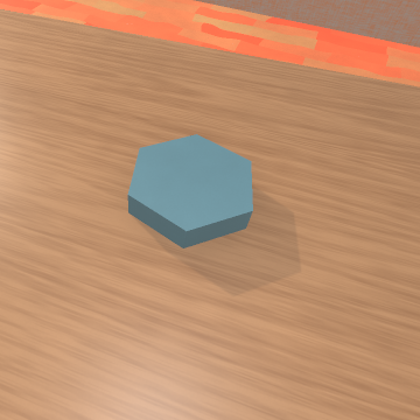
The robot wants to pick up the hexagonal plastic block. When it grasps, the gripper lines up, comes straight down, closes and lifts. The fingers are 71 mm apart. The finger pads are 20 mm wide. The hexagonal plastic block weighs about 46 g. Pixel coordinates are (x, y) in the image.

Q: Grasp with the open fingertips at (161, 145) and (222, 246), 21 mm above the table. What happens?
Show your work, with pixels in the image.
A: Way in: clear.
Between the pads: nothing. They close 6 mm short of it.
Answer: The fingers miss it, and close on air.
